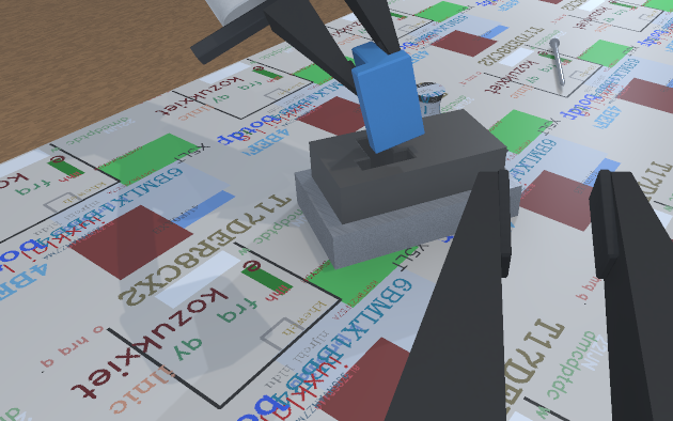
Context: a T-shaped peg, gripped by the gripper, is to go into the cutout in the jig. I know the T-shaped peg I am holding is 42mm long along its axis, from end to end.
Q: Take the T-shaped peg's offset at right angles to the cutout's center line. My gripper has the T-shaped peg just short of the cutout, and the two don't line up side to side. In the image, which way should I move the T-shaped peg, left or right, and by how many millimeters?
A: Left, 5.7 mm

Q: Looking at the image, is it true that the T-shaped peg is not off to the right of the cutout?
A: No

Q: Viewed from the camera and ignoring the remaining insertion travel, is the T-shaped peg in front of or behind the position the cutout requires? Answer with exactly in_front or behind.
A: behind

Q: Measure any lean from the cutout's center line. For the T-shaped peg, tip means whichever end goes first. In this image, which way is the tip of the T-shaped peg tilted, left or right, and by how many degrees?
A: Right, 10 degrees

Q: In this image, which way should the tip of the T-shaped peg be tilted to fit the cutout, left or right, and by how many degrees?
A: Left, 10 degrees

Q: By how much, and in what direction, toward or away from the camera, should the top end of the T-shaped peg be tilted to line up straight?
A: 4° away from the camera

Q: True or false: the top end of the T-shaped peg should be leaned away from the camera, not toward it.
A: True
